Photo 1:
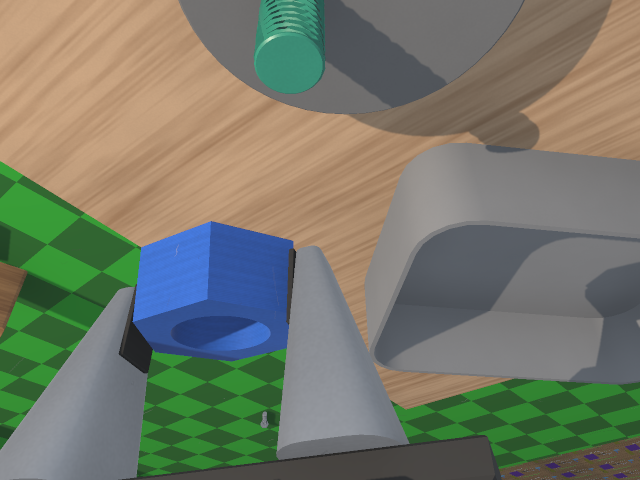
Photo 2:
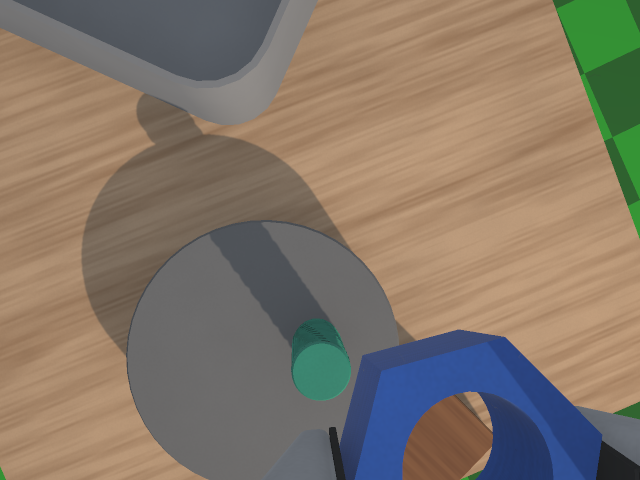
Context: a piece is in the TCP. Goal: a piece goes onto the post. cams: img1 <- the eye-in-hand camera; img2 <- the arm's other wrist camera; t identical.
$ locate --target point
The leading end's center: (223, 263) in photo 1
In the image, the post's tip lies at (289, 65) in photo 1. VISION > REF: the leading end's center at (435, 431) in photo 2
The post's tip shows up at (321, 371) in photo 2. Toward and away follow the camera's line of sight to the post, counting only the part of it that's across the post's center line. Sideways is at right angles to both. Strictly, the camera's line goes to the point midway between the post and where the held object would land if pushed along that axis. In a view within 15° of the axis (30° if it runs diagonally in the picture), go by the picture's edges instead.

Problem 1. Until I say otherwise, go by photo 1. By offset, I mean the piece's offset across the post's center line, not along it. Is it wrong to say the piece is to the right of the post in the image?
Yes

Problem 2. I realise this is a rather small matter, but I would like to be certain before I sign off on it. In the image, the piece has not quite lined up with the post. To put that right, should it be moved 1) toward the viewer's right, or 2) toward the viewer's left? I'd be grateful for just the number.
1

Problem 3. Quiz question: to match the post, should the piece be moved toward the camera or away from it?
Toward it

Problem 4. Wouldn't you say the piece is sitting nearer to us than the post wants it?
No

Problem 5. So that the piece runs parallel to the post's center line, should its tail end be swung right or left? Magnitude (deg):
4 deg left

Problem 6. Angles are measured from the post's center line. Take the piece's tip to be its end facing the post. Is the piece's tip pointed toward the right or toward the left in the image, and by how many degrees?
Toward the left, 4°

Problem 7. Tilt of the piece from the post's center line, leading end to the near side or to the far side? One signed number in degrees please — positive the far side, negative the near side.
-9

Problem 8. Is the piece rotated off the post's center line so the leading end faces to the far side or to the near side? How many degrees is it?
9 deg to the near side
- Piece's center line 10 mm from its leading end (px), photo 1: (222, 303)
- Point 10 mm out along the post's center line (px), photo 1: (288, 88)
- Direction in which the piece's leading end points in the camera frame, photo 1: [-0.05, -0.87, 0.50]
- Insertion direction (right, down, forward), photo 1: [0.00, -0.77, 0.64]
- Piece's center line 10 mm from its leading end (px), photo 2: (457, 452)
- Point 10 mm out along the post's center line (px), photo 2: (323, 383)
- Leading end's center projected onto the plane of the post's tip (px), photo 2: (374, 342)
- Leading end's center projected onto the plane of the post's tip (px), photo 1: (243, 106)

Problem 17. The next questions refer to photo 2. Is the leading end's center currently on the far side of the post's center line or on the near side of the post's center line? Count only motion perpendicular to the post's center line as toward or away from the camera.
Near side

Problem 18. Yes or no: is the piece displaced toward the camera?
Yes
